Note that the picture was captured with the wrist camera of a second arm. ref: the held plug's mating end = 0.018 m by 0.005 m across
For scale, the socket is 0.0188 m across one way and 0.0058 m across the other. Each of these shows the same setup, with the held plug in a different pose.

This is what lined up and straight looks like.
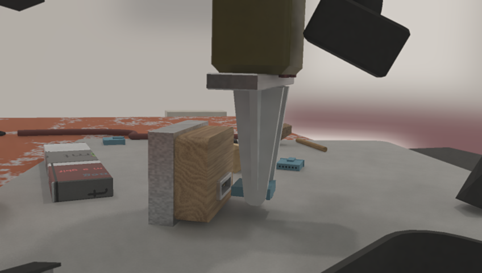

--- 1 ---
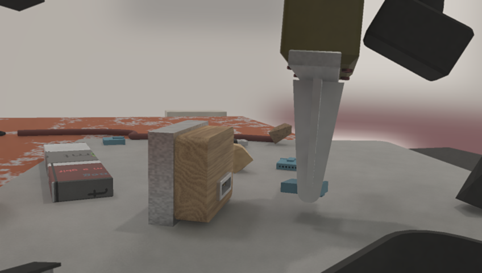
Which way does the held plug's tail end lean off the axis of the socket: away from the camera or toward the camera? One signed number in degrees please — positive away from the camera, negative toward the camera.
-11.0
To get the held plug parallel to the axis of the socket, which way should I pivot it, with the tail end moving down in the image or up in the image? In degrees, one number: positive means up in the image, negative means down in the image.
0.9
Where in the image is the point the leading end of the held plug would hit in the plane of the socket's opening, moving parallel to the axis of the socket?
[229, 180]

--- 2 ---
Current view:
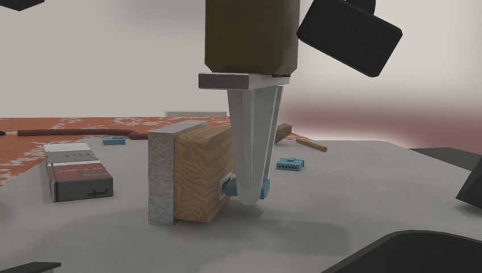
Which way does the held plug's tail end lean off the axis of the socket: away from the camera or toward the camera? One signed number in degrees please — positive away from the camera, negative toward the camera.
0.0
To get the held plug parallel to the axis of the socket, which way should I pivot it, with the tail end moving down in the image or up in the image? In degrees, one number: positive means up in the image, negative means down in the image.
-0.1
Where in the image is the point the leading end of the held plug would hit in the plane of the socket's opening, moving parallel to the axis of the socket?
[226, 185]

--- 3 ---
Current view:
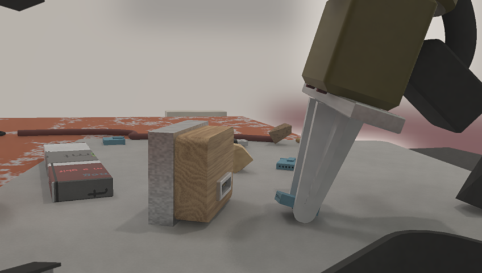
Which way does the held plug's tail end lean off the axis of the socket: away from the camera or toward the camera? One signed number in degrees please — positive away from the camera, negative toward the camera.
16.5
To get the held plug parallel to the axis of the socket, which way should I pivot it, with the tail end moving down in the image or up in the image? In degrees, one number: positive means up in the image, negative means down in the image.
12.0
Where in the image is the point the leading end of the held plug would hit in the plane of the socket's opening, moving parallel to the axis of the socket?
[226, 192]

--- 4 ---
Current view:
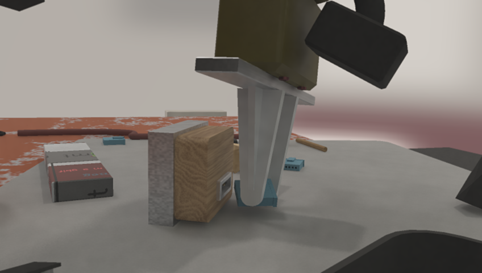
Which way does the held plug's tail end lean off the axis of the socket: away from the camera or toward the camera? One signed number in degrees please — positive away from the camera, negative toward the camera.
19.6
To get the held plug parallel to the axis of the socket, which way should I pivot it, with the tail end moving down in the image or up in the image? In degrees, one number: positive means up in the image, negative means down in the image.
-5.7
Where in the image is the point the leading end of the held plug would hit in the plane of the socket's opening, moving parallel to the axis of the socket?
[226, 192]

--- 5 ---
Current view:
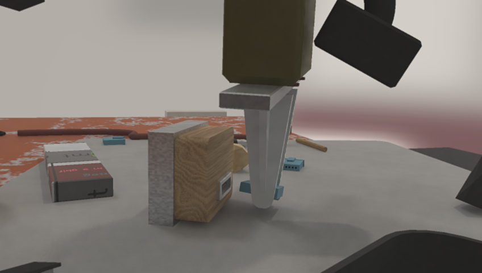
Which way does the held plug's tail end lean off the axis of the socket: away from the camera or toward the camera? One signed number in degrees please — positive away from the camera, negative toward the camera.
-1.5
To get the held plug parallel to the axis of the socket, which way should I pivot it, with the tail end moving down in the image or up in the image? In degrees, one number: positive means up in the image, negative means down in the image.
6.3
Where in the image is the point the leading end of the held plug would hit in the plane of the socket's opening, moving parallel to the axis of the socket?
[229, 184]

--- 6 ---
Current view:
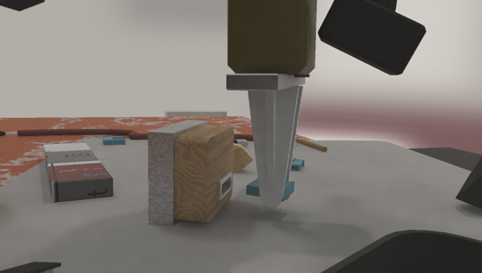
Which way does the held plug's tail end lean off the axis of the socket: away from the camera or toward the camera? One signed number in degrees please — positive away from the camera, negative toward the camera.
-9.7
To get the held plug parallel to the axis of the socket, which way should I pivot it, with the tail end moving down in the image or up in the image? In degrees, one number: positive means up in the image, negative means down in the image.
4.0
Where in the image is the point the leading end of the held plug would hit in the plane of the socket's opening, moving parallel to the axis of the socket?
[228, 183]

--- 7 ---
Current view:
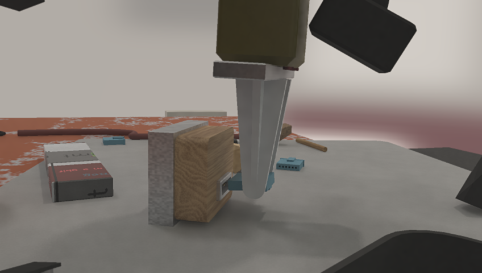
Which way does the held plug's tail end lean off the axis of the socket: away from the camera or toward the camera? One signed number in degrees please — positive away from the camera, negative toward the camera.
-4.3
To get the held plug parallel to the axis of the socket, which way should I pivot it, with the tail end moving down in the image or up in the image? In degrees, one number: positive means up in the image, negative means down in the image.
-4.2
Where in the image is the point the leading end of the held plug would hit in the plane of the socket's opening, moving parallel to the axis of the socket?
[226, 180]
